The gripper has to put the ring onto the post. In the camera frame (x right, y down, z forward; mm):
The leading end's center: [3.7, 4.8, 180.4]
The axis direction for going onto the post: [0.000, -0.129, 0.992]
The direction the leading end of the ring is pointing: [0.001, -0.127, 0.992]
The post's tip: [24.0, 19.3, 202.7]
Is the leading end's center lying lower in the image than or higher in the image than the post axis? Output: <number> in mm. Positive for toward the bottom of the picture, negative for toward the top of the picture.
-17.3
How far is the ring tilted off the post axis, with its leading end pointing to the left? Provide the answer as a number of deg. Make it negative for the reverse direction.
0
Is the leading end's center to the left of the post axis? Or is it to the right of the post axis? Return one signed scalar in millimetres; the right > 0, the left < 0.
-20.3
